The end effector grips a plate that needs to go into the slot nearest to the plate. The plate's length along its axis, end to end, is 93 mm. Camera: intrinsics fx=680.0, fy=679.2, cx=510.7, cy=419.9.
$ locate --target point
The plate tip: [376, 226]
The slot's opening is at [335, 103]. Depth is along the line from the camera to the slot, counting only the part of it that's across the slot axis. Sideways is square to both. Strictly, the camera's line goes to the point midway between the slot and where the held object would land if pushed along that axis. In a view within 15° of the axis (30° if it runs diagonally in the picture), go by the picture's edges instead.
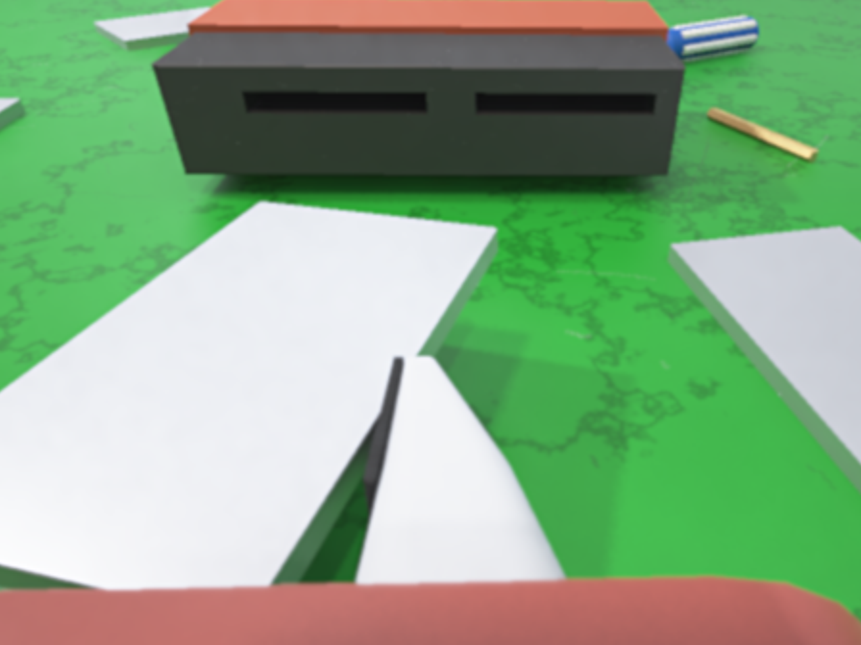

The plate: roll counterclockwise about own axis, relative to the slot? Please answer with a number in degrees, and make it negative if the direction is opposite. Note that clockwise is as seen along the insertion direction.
1

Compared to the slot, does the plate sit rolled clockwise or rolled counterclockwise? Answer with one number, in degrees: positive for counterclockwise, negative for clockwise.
1
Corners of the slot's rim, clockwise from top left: [241, 91], [426, 92], [427, 114], [246, 113]
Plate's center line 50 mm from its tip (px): [247, 359]
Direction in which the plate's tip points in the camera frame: [0.25, -0.62, 0.74]
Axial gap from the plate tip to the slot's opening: 78.1 mm
